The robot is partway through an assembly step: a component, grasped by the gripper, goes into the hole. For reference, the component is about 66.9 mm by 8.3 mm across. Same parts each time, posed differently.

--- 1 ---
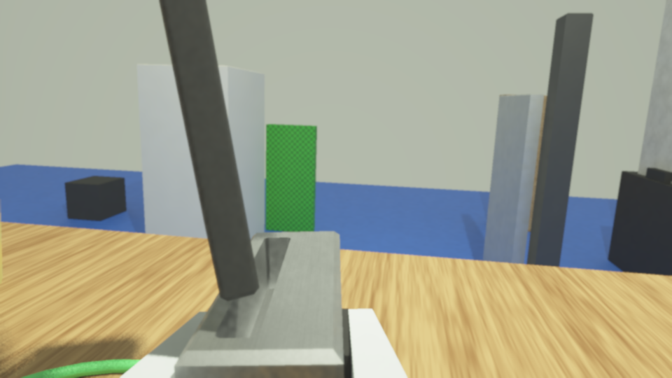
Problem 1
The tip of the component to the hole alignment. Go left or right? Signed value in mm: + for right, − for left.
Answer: 9
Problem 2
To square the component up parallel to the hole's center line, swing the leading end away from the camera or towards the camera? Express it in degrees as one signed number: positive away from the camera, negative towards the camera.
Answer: 3
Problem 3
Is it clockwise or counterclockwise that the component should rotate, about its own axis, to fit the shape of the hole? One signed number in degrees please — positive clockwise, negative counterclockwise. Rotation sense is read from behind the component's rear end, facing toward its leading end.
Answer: 19
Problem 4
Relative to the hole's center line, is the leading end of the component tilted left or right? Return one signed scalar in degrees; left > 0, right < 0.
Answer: -7
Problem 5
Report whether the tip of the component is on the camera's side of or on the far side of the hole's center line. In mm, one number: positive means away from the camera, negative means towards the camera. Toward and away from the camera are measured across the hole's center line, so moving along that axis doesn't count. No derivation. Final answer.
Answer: 2
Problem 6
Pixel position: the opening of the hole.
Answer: (262, 274)

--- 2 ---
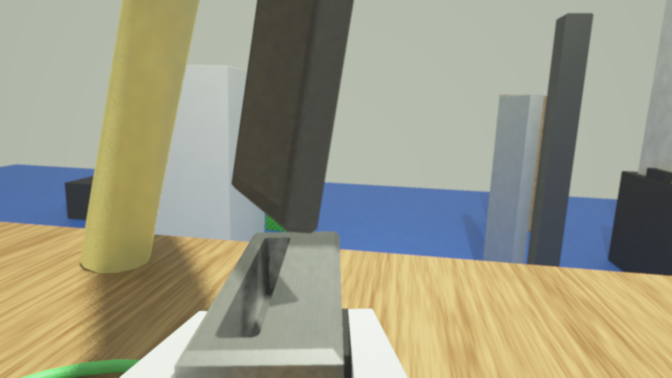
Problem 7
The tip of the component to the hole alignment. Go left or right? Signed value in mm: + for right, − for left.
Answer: -2
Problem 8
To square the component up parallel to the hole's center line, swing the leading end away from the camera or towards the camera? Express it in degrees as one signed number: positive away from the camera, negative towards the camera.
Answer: 4
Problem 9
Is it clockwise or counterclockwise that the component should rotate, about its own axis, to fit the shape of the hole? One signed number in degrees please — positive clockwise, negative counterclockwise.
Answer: 23
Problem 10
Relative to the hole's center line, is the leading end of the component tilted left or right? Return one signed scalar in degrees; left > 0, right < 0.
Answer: 11
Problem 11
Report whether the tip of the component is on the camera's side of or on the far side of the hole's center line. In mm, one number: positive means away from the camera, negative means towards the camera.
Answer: 10
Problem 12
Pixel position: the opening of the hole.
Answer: (262, 274)

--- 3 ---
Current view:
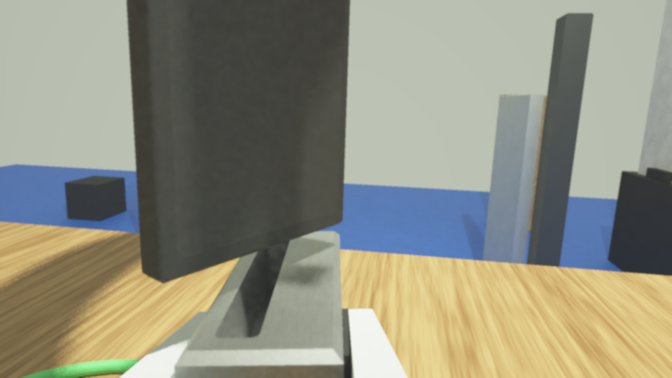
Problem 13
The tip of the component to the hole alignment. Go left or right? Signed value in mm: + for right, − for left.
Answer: 0
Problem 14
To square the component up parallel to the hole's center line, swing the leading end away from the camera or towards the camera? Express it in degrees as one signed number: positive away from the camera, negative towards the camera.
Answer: -1
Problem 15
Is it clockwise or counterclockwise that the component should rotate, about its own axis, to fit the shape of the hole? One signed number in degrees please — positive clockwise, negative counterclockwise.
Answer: -37
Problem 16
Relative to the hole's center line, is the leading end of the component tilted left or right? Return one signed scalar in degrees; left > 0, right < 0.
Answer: 3
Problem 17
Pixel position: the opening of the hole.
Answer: (262, 274)

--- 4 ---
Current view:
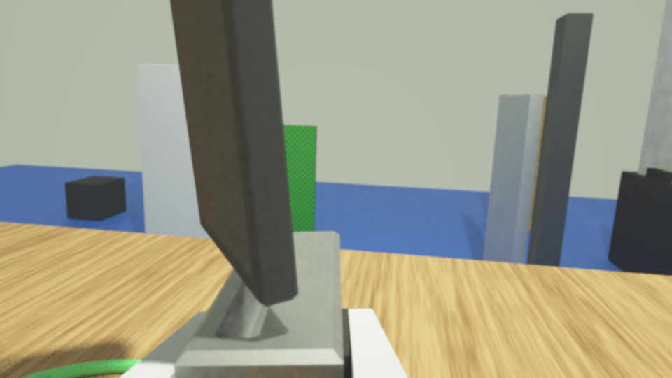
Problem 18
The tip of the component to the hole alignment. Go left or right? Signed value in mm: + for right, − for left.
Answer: 6
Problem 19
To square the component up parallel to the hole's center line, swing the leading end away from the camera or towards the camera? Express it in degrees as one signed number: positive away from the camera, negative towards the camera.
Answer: -1
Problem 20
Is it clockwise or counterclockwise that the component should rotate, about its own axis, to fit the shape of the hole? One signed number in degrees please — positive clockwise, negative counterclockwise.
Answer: 27
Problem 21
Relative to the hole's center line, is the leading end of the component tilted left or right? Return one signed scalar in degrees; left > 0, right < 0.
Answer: -3
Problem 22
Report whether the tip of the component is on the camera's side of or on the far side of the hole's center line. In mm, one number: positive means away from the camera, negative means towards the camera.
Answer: -4
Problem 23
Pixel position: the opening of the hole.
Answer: (262, 274)

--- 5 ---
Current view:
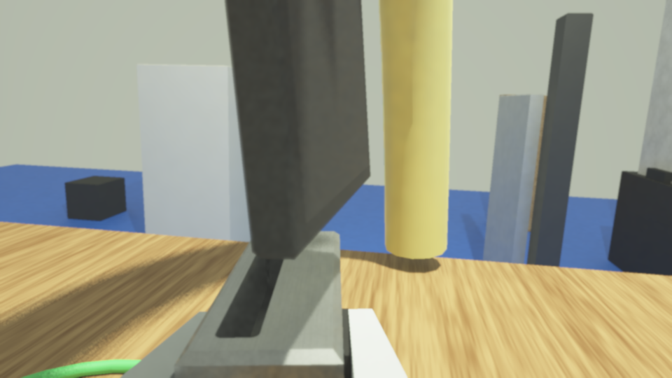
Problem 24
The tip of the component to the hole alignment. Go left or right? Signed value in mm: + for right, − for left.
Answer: -17
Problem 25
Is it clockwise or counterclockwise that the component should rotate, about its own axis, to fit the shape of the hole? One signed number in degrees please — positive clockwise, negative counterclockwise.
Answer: -14
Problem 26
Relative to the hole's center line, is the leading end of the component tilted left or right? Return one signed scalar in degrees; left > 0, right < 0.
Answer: -3
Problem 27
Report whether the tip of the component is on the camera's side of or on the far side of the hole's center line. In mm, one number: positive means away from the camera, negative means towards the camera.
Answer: -21
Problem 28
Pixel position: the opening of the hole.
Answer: (262, 274)

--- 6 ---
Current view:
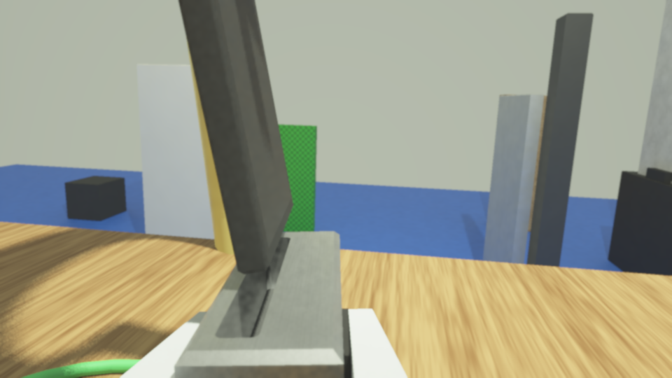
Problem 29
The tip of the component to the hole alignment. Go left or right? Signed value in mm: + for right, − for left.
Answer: -4
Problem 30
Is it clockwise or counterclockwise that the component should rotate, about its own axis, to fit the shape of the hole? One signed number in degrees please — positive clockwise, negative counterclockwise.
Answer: 0
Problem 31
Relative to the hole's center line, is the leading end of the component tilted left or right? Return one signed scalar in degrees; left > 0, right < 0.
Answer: -8
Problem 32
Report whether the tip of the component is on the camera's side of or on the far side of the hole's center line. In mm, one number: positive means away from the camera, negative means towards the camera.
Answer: 22
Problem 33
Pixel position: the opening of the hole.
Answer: (262, 274)

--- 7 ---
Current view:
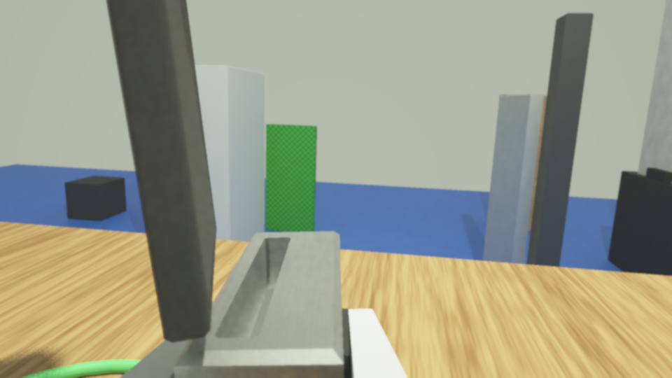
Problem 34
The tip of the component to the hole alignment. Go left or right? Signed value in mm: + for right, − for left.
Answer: 17
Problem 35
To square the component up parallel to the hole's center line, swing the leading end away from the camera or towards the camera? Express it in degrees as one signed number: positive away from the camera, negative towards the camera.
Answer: -1
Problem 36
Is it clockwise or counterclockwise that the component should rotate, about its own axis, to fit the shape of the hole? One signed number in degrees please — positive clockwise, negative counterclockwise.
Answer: 14
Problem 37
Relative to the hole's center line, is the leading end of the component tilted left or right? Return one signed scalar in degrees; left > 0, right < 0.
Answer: -3
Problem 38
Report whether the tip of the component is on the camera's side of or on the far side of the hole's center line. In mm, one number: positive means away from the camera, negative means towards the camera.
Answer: -8
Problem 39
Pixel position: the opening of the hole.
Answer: (262, 274)

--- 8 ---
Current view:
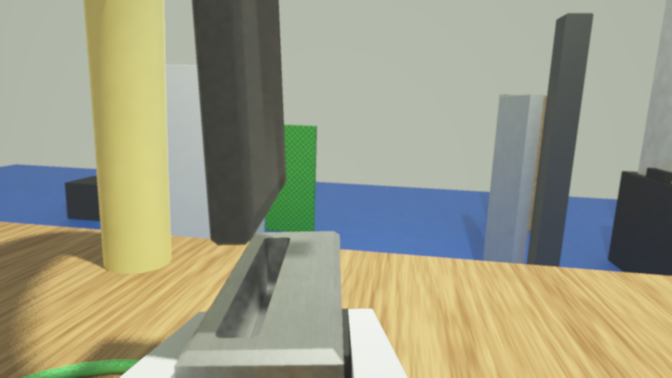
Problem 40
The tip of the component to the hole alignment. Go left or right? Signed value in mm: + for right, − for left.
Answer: 0
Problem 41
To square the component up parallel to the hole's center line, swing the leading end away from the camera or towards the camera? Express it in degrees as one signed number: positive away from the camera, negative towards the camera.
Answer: 0
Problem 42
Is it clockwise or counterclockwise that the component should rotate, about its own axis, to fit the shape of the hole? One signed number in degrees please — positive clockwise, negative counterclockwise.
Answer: 0
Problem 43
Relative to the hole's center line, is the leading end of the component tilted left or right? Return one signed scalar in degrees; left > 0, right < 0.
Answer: 0
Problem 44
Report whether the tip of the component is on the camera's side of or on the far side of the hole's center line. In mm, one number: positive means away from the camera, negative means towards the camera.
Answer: 0
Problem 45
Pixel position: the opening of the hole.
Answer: (262, 274)
